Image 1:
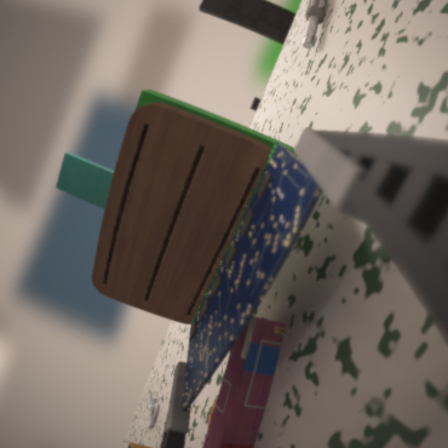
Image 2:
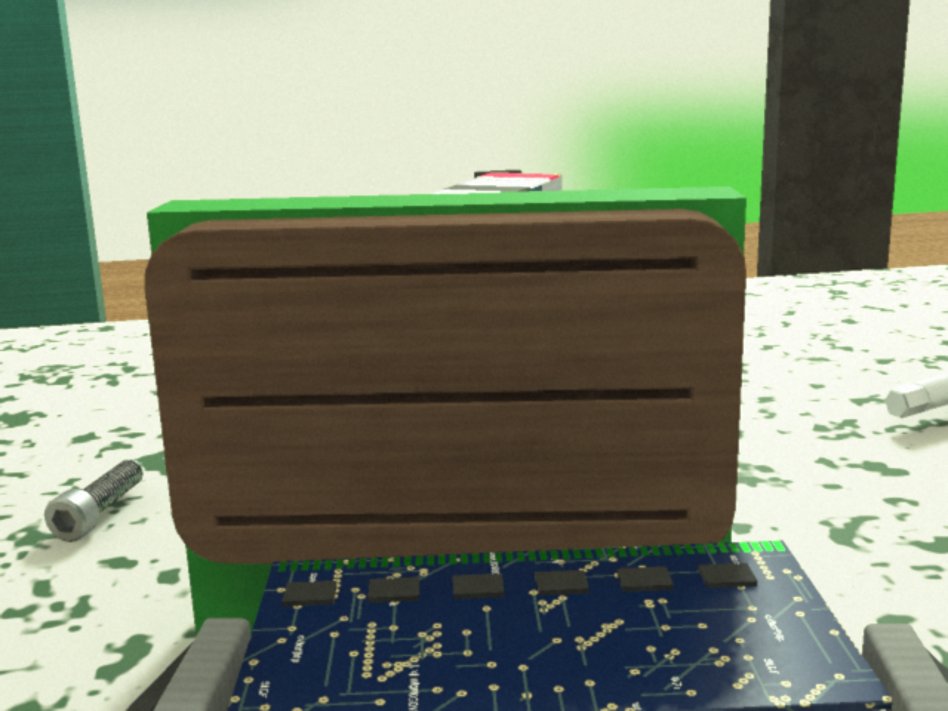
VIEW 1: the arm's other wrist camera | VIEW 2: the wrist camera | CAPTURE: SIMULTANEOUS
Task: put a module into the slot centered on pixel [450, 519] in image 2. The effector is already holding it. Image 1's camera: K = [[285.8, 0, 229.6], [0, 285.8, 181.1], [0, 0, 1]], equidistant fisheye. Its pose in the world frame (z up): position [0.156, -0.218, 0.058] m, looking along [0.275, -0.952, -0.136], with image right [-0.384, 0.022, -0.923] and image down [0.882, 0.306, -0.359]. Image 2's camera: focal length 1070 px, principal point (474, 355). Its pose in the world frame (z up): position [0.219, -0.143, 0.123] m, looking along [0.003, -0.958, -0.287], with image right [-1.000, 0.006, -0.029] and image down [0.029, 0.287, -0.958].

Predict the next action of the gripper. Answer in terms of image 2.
Tilt the module's tail end 4 deg left, pivoting on its leading end. Move the module 15.1 mm left and 1.4 mm away from the camera. Then guide it straight in.
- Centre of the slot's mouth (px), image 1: (217, 254)
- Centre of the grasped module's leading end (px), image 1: (229, 248)
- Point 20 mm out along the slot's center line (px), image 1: (216, 281)
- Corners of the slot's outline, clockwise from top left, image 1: (254, 171), (258, 173), (190, 313), (187, 312)
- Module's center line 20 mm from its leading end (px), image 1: (231, 276)
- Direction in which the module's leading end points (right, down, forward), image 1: [-0.03, -0.28, 0.96]
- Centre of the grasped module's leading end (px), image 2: (529, 554)
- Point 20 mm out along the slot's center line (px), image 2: (444, 568)
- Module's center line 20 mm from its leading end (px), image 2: (540, 611)
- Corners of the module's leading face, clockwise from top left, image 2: (286, 560), (770, 540), (769, 548), (286, 568)
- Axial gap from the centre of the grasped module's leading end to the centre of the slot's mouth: 16.1 mm
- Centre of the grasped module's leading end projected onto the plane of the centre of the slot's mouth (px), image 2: (527, 515)
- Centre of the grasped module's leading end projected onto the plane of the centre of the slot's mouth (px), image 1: (228, 228)
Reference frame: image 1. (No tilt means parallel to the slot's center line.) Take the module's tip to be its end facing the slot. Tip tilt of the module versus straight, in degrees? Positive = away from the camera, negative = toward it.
+3°
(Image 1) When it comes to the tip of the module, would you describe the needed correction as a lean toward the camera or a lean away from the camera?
Toward
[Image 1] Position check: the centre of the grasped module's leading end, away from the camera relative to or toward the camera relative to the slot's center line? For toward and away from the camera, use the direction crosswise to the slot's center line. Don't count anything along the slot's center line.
Toward
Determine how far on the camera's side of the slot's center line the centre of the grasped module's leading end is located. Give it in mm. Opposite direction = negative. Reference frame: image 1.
14.3
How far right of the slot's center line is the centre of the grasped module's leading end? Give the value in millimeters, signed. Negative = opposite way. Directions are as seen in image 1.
4.9
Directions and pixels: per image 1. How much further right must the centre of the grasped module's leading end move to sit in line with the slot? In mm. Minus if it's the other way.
-4.9
